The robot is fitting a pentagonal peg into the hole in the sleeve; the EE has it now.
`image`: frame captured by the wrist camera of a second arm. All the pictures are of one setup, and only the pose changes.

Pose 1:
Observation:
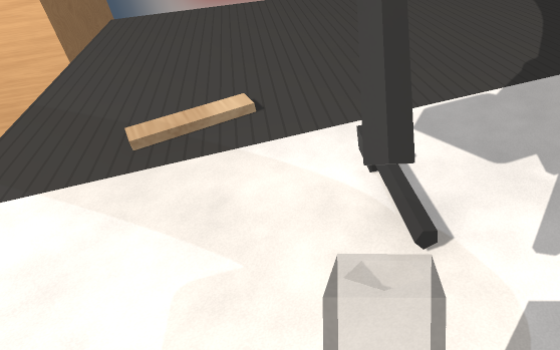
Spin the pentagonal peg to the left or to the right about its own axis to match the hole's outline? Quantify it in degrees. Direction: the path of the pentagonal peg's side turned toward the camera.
Right, 1.9°

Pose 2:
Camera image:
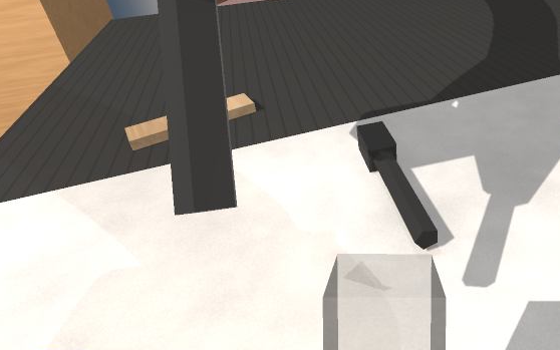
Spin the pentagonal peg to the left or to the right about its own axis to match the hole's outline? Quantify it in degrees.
0.0°

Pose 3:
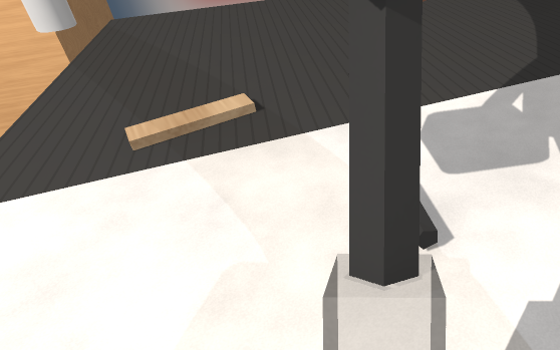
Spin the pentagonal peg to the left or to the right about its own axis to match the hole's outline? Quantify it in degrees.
0.0°

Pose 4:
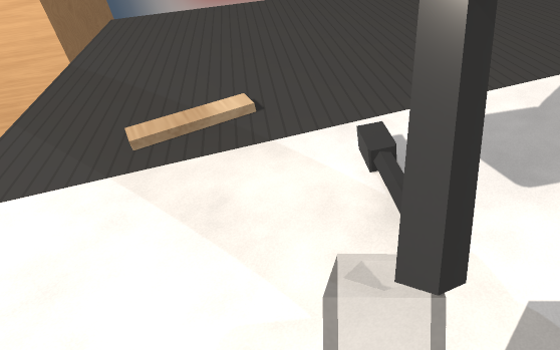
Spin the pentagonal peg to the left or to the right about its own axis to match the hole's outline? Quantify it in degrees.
Left, 8.2°

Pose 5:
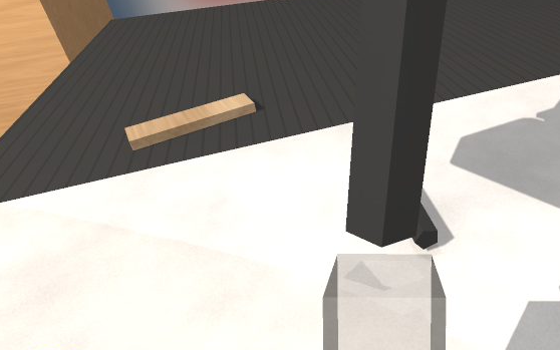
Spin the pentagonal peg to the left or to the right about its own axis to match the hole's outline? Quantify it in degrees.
Left, 2.3°

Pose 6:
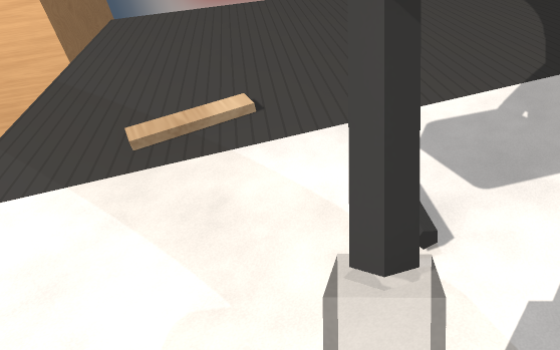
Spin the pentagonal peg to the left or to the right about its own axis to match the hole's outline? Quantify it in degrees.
0.0°

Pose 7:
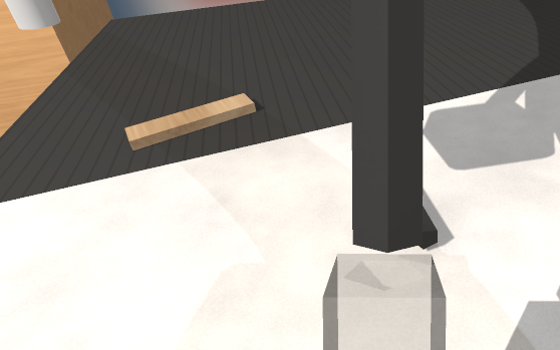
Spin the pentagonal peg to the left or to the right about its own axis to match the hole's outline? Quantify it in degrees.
0.0°

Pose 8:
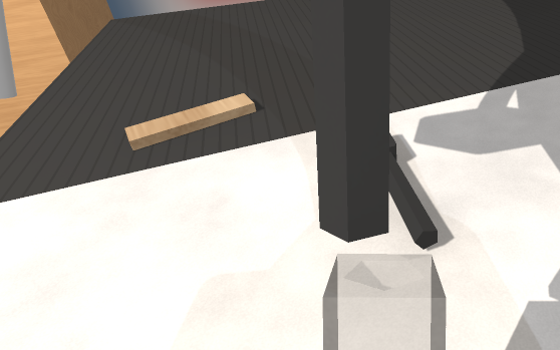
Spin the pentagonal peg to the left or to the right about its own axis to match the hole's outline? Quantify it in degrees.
Right, 7.6°
